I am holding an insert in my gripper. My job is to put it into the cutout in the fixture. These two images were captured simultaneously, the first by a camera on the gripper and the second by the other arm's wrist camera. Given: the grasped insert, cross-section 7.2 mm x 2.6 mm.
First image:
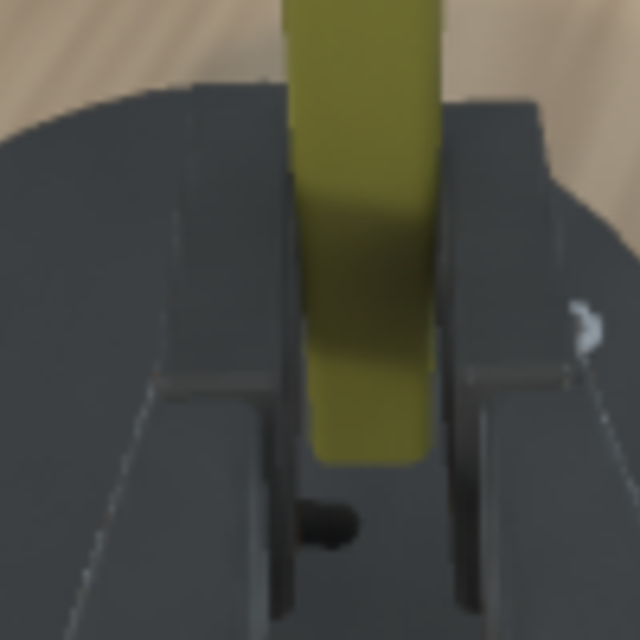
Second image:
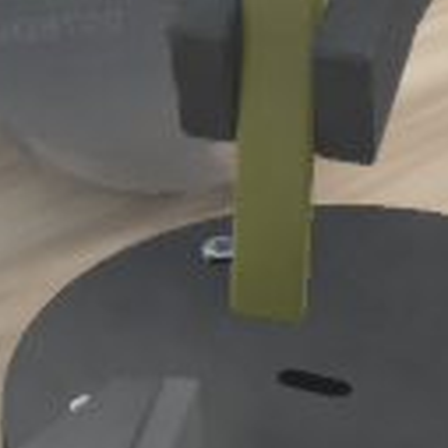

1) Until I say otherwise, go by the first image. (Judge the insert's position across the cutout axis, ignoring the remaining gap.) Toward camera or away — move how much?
1 mm toward the camera.
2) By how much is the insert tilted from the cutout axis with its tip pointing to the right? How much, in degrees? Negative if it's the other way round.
0
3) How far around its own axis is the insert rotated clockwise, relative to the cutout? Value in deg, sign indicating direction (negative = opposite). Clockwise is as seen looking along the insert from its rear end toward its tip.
-4
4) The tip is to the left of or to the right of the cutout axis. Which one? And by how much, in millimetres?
right, 5 mm
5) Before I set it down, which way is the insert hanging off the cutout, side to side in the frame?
Right
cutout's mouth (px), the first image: (300,523)
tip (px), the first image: (371,444)
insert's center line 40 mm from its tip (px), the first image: (364,65)
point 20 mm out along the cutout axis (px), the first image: (288,376)
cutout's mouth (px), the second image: (314,383)
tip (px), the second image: (267,312)
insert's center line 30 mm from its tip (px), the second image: (282,17)
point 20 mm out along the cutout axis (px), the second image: (325,198)
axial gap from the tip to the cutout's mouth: 8 mm
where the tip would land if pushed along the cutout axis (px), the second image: (264,382)
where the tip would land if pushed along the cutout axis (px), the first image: (372,498)
